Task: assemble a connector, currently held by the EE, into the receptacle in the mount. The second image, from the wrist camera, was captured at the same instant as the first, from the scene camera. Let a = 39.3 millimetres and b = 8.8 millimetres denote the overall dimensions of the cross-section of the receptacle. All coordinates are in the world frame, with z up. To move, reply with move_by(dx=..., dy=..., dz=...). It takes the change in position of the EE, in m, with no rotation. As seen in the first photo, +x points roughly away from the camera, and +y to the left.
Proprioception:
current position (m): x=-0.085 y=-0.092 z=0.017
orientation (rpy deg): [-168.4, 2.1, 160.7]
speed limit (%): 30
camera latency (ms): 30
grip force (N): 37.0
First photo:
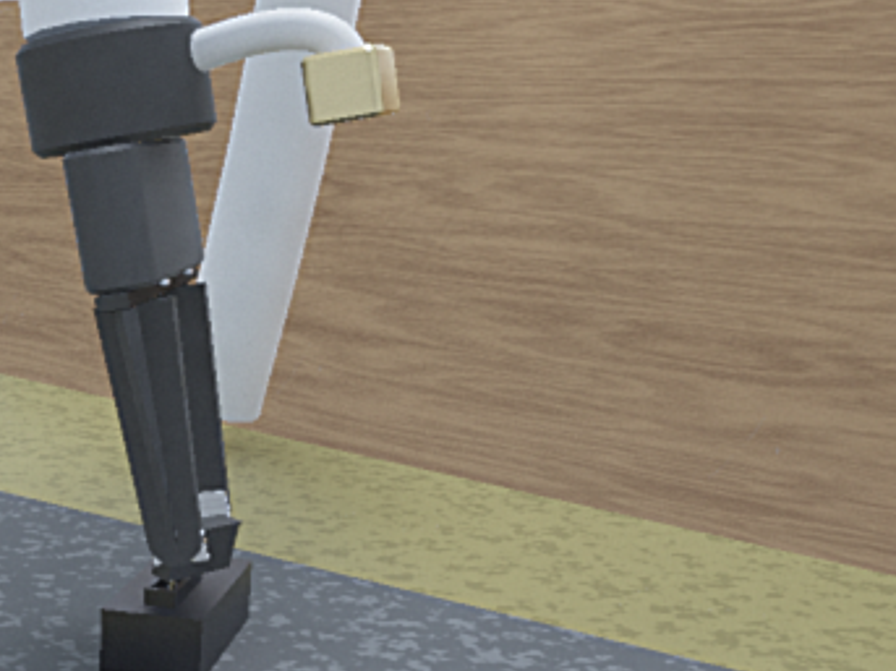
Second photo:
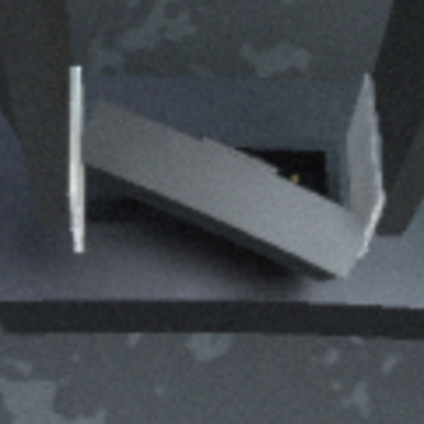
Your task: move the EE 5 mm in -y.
move_by(dx=0.000, dy=-0.005, dz=0.000)
